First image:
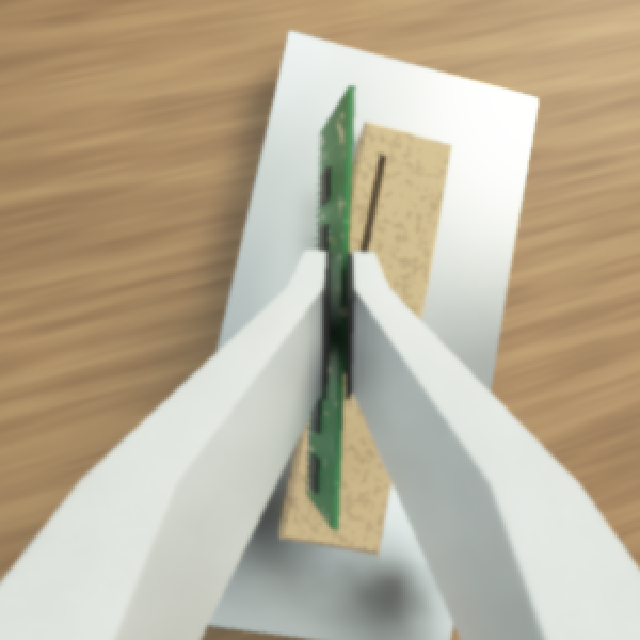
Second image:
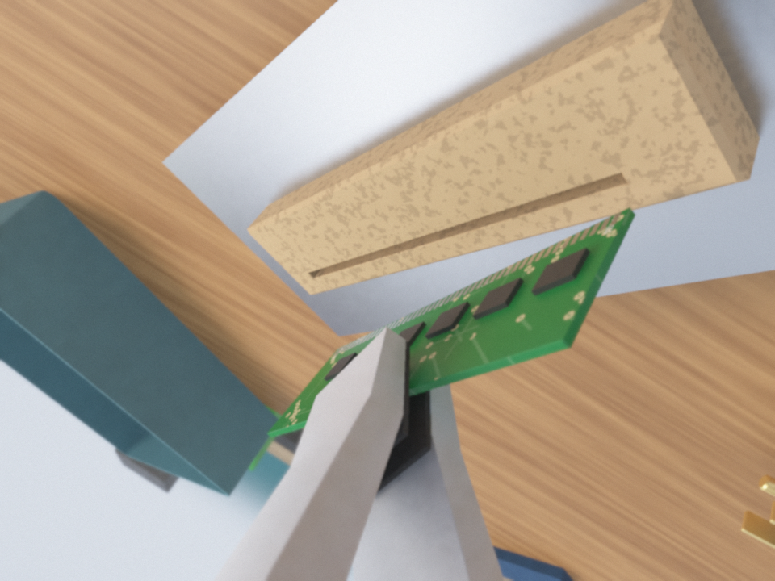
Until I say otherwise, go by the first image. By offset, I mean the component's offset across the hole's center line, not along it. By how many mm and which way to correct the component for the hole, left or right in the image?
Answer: 11 mm right

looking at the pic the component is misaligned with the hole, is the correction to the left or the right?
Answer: to the right

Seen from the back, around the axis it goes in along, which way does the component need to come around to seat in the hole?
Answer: Clockwise

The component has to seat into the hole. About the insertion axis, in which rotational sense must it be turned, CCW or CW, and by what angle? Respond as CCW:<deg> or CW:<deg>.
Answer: CW:10

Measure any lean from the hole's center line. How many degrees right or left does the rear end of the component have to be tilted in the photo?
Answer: 7° left.

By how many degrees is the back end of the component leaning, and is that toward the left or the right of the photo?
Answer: 7°, toward the right.

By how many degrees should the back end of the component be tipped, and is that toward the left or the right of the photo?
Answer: 7°, toward the left.

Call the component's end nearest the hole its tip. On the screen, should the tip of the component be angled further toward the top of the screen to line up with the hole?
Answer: No
